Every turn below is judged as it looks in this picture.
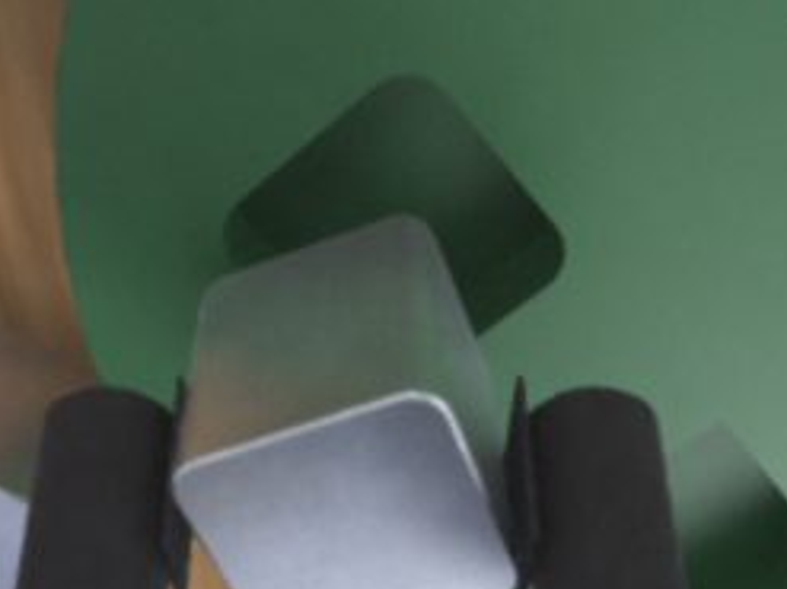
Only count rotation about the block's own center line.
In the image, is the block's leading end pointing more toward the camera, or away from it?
away
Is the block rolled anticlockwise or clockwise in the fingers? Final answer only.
anticlockwise
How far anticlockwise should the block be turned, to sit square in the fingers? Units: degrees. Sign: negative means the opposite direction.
-22
